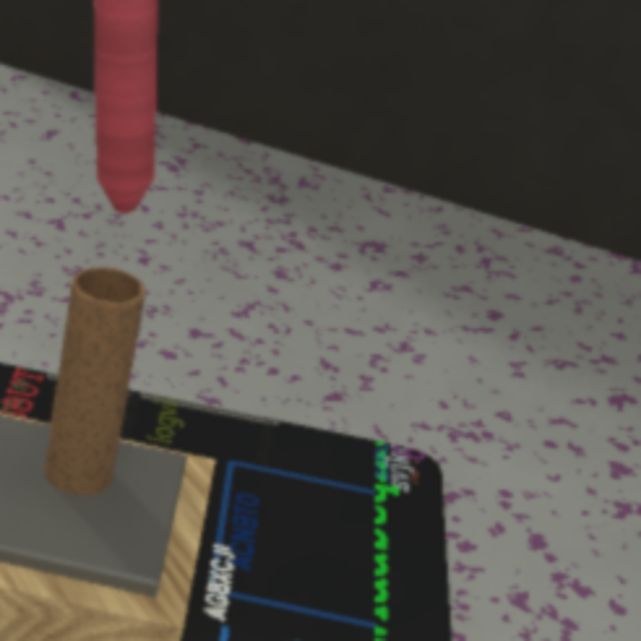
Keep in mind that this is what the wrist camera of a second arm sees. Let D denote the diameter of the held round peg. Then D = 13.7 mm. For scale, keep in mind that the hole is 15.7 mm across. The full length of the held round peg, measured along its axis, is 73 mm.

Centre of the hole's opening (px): [109, 285]
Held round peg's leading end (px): [125, 208]
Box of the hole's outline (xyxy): [77, 268, 141, 302]
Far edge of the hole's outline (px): [111, 269]
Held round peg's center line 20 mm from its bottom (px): [125, 129]
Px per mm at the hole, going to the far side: 2.0
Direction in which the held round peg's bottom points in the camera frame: [0.02, 0.81, 0.58]

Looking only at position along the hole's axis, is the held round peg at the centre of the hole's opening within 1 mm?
No
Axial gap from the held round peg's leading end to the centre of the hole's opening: 18.9 mm
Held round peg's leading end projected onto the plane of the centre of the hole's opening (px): [113, 277]

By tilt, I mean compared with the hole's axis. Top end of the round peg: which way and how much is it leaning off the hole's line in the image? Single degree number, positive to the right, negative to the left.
-8°

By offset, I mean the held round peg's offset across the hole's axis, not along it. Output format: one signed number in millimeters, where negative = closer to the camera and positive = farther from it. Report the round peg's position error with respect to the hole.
4.2

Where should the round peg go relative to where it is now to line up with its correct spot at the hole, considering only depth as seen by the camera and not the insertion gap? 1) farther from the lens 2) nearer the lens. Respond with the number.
2
